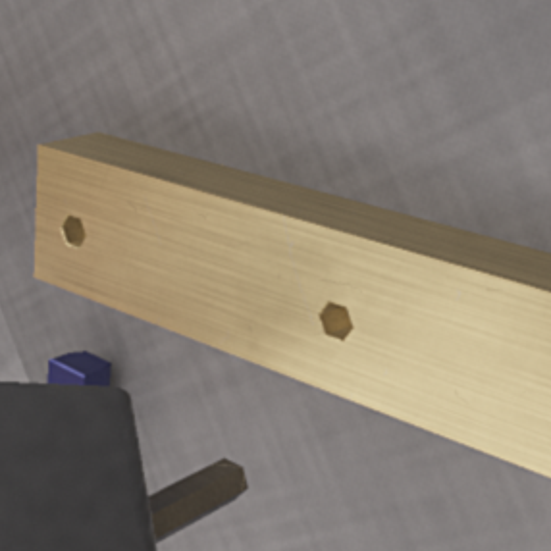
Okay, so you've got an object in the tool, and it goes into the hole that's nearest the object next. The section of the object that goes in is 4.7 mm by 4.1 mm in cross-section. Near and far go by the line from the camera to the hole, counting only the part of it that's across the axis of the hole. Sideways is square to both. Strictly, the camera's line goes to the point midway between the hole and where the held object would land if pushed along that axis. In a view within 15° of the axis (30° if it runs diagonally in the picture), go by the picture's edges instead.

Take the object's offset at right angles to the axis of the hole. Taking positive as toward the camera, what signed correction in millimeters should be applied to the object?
-4.5 mm
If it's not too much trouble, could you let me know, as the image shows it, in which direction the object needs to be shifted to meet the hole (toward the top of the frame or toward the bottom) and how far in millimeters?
Toward the top of the frame, 11.8 mm
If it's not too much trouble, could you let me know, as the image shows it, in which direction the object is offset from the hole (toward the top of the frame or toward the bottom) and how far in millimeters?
Toward the bottom of the frame, 11.8 mm
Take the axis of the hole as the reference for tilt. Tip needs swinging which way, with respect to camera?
Toward the camera.
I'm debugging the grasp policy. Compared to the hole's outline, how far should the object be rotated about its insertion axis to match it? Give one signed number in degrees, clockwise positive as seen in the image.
-6°
